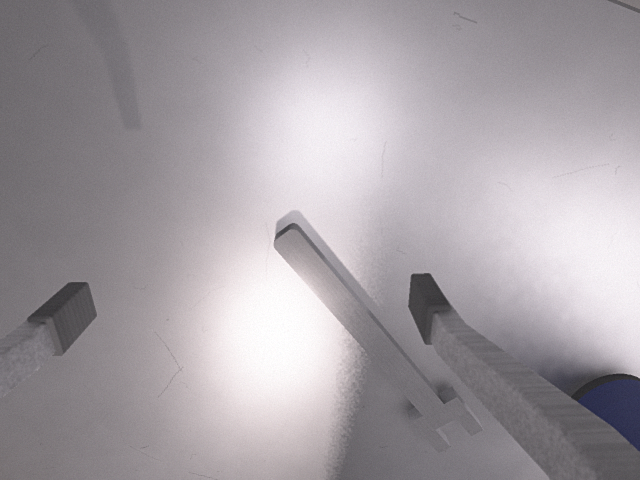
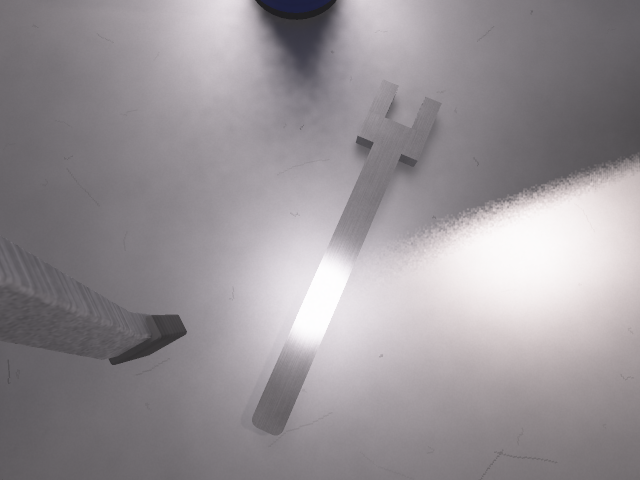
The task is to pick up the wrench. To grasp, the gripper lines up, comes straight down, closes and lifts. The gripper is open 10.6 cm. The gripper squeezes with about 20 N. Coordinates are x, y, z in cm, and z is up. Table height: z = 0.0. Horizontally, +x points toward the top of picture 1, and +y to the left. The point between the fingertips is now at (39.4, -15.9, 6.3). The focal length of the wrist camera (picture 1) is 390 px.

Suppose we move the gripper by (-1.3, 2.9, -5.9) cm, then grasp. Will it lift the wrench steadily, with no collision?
No
